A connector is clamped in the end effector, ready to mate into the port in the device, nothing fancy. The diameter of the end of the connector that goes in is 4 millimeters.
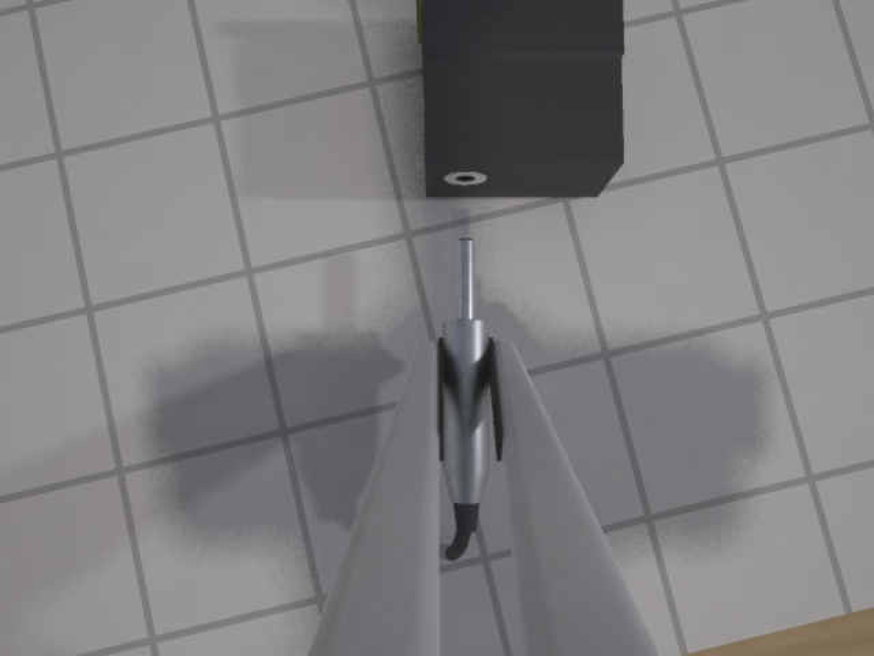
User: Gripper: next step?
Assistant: It's lined up and straight, so guide it straight in.
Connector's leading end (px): (465, 239)
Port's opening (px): (465, 178)
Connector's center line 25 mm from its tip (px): (465, 355)
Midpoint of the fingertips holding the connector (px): (465, 350)
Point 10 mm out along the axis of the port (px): (465, 223)
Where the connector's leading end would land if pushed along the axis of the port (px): (465, 178)
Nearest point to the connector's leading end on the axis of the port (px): (465, 239)
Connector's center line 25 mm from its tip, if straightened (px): (466, 355)
